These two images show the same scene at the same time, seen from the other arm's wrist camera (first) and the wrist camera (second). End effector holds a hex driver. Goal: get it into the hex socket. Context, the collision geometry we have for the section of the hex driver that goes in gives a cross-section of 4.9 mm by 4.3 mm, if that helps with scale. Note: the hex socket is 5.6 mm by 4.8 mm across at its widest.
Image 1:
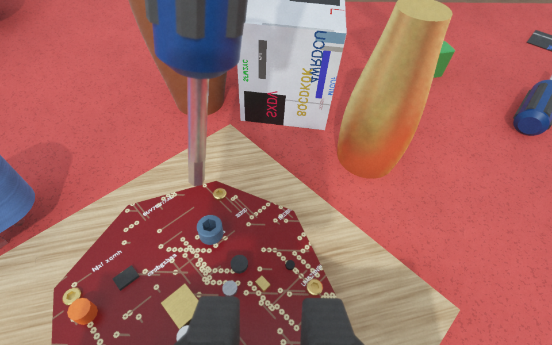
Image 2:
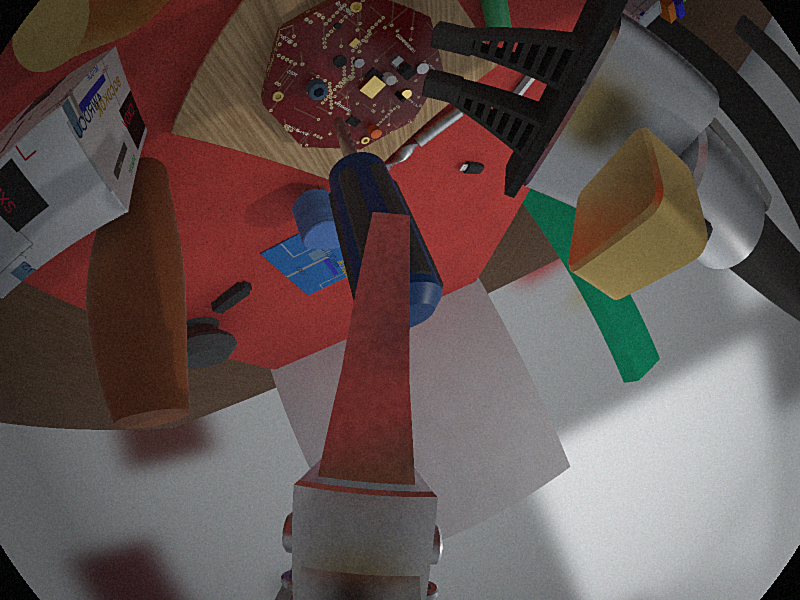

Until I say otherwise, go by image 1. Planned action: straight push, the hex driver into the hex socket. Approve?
No. Tilt the hex driver's tail end 10° to the left and 5° toward the viewer, pivoting on its tip. Roll it 23° anticlockwise, as seen from its tail end. Move the hex driver 0.6 mm to the right and 1.0 mm away from the viewer. Then push it straight in.
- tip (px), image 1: [196, 181]
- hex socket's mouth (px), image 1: [209, 225]
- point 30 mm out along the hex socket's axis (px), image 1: [197, 176]
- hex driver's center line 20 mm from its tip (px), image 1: [197, 128]
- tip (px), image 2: [338, 121]
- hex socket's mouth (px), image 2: [318, 92]
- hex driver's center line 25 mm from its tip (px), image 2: [349, 151]
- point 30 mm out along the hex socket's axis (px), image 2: [336, 122]
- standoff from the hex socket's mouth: 29.0 mm
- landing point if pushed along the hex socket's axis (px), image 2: [321, 92]
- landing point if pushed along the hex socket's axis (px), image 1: [208, 227]
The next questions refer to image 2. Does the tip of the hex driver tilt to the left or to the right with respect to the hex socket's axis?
right
